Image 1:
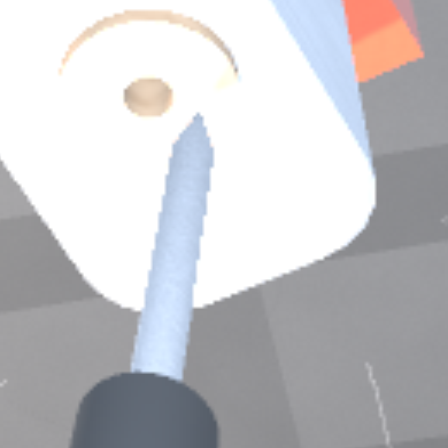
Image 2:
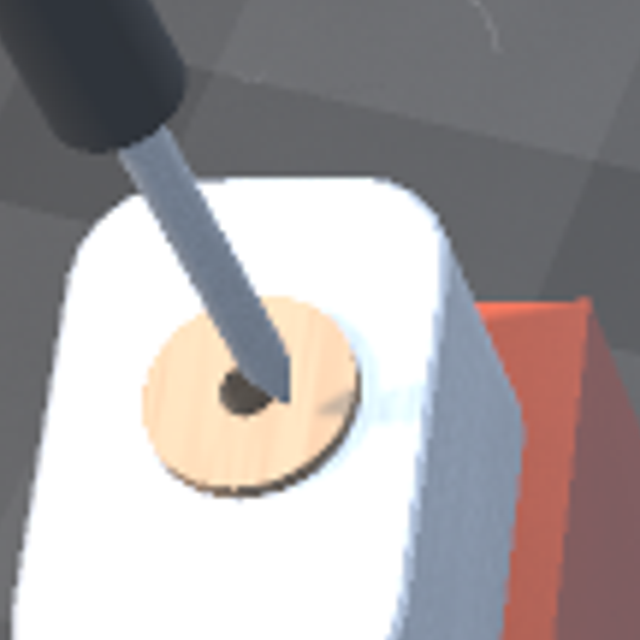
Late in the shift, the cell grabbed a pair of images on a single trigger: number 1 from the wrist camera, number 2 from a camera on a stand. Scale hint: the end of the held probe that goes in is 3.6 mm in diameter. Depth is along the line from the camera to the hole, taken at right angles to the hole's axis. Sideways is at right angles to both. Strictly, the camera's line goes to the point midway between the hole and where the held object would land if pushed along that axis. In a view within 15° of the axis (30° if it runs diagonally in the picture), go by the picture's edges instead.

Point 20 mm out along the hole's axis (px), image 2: (181, 261)
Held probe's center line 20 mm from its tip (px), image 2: (201, 247)

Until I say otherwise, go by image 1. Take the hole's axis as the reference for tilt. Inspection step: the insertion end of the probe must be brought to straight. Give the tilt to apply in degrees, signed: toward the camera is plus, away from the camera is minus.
3°

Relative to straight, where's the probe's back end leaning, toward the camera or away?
It's leaning toward the camera.
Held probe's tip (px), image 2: (286, 401)
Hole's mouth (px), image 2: (248, 389)
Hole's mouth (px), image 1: (148, 97)
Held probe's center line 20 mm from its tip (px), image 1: (174, 261)
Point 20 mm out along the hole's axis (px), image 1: (151, 251)

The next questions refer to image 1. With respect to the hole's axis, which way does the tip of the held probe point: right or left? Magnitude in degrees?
7° right

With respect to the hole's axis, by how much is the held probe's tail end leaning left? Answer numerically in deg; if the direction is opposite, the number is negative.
7
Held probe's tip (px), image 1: (198, 115)
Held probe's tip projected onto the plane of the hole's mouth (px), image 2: (293, 415)

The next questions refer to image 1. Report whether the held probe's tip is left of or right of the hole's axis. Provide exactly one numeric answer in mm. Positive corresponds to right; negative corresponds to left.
4.2

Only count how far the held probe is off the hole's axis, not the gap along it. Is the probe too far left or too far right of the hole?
right
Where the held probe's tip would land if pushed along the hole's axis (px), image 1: (197, 99)

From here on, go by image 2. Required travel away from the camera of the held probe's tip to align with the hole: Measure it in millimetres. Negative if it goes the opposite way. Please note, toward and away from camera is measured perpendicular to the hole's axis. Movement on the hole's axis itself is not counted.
3.7
